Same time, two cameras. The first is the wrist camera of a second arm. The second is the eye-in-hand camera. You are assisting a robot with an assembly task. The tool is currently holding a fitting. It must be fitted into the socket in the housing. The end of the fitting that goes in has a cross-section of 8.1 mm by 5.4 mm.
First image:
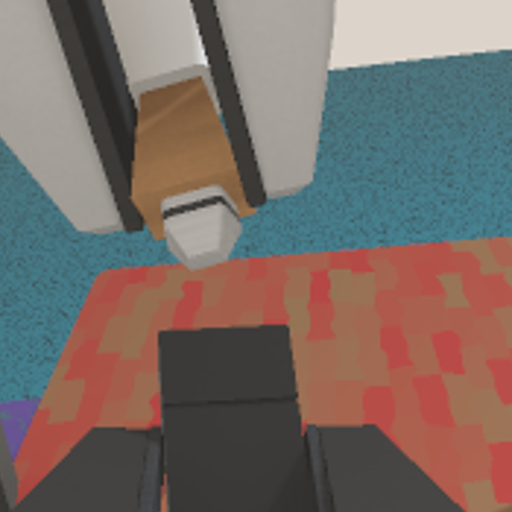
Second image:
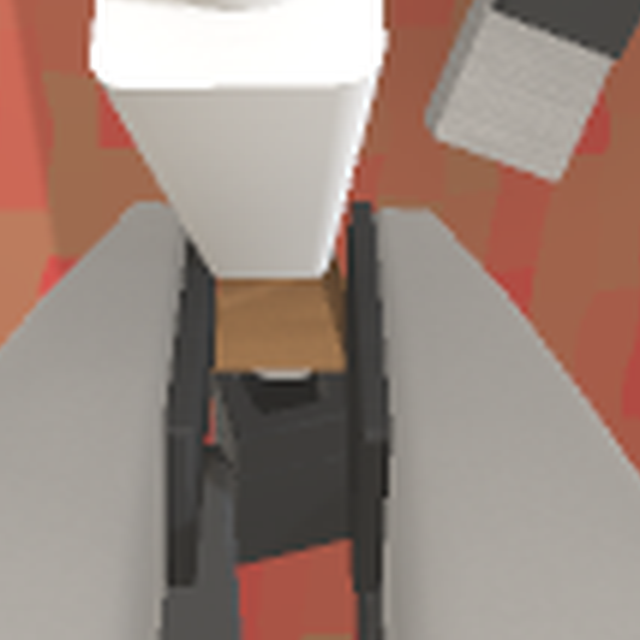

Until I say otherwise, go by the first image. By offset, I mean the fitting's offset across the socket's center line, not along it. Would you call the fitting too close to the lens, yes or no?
Yes

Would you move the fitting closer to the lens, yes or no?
No

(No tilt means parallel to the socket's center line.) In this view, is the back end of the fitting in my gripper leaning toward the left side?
Yes

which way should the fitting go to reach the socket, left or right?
right

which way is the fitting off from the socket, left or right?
left
